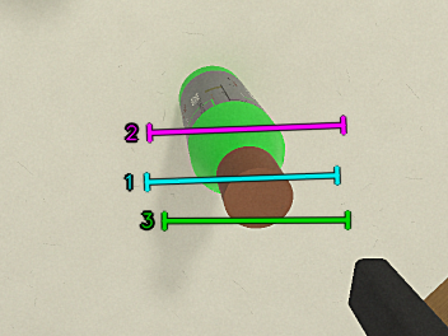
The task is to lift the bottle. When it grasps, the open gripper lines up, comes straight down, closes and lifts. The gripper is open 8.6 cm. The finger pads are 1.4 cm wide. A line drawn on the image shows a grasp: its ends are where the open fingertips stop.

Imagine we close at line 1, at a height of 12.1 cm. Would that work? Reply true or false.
true
